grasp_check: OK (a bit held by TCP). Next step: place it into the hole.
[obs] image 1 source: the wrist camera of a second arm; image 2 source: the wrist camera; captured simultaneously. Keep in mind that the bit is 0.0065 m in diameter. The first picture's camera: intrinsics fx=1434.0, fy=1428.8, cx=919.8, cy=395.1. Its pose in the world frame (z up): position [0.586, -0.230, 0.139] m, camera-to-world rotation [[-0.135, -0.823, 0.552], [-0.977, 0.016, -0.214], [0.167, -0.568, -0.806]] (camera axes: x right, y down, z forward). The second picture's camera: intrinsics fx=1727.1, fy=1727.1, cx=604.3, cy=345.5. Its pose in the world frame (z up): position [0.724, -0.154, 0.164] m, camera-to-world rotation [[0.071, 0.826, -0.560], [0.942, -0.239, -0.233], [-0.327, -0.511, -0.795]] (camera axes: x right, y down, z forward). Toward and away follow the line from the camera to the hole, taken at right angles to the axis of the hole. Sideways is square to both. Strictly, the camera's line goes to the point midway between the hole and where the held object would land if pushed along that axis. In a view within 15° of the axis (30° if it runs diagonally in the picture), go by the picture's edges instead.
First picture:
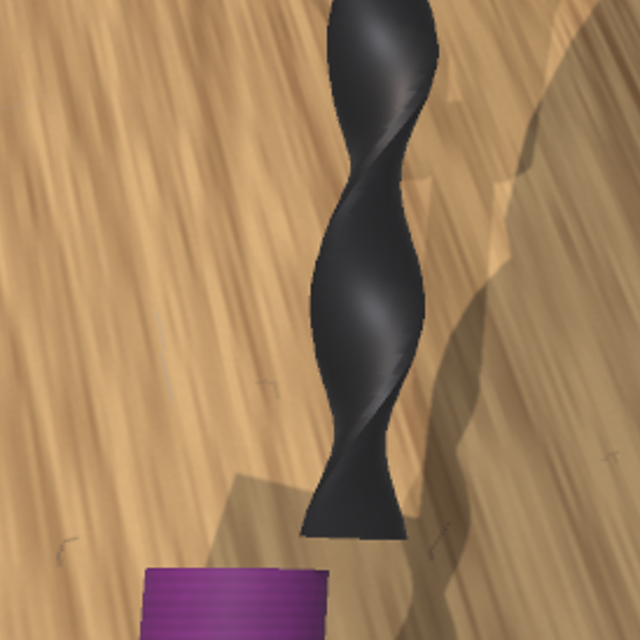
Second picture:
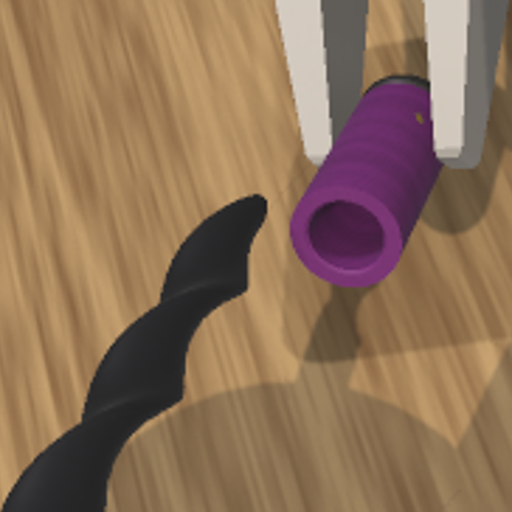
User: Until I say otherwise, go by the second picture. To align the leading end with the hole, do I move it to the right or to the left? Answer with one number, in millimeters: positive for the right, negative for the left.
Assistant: 8.2
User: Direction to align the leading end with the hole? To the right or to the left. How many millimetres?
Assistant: right, 8.2 mm
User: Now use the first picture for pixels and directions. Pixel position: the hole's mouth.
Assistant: [239, 570]
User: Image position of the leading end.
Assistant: [354, 537]
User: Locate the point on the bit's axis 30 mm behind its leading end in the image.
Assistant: [383, 52]
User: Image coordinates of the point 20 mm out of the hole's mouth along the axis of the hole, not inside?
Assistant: [261, 249]
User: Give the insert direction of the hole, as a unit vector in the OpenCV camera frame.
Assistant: [0.00, 0.99, -0.15]
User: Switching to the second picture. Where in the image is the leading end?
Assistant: [244, 221]
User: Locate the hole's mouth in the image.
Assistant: [345, 237]
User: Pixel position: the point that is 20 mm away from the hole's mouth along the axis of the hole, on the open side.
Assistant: [281, 359]
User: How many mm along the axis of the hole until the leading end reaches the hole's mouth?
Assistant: 1.8 mm
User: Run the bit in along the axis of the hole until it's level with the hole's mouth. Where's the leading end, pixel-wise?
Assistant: [250, 211]
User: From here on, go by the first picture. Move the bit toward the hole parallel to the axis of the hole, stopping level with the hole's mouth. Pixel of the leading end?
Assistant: [352, 568]
